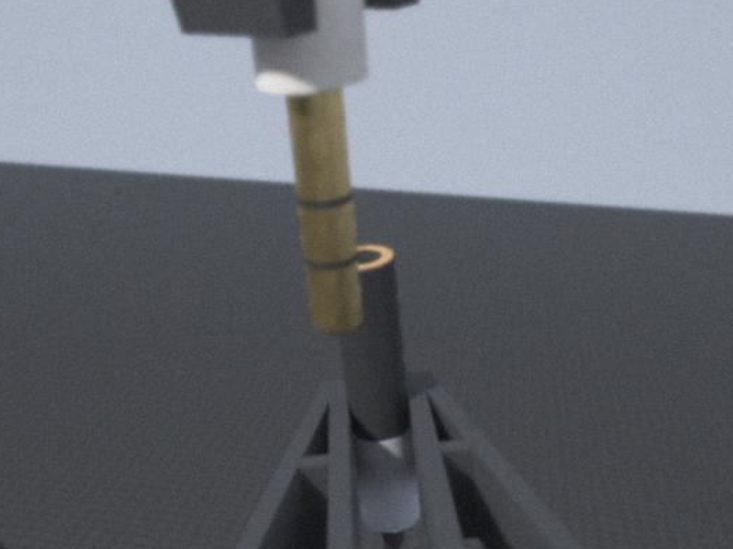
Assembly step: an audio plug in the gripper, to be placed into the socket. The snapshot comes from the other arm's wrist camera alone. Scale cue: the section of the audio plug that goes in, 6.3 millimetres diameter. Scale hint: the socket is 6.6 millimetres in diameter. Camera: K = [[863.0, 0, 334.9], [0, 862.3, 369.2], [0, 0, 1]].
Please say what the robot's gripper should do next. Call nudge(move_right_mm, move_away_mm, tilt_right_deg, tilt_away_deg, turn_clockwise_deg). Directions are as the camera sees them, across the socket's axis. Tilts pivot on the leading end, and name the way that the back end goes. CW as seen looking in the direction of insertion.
nudge(4.4, 29.5, -2, 2, 0)
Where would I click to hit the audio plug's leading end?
(337, 326)
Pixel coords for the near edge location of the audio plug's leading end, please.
(338, 335)
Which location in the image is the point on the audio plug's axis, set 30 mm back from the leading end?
(312, 80)
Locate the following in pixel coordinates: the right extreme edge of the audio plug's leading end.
(355, 325)
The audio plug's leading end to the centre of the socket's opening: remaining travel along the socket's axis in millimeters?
2.3 mm
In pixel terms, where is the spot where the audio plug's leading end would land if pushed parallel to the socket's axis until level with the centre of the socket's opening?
(340, 343)
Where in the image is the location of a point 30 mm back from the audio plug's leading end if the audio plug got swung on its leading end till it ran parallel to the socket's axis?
(304, 79)
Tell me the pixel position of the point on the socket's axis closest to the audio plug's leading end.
(359, 243)
